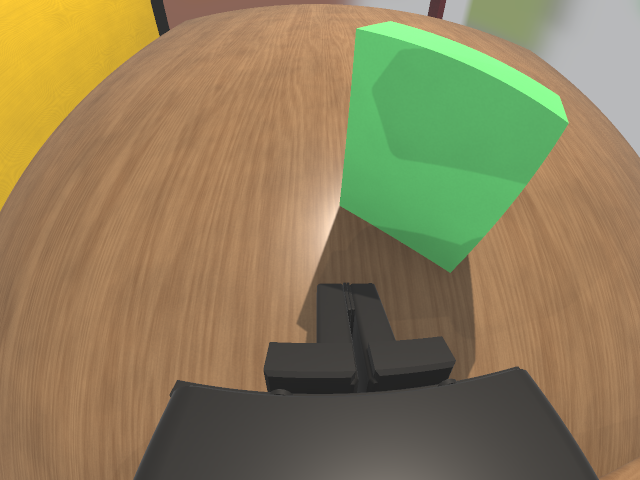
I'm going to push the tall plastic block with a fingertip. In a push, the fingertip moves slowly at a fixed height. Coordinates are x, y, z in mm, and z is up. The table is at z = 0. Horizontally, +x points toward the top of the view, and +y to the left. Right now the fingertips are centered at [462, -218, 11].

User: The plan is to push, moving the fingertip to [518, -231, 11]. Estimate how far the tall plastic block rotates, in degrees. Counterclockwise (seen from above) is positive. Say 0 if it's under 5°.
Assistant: -23
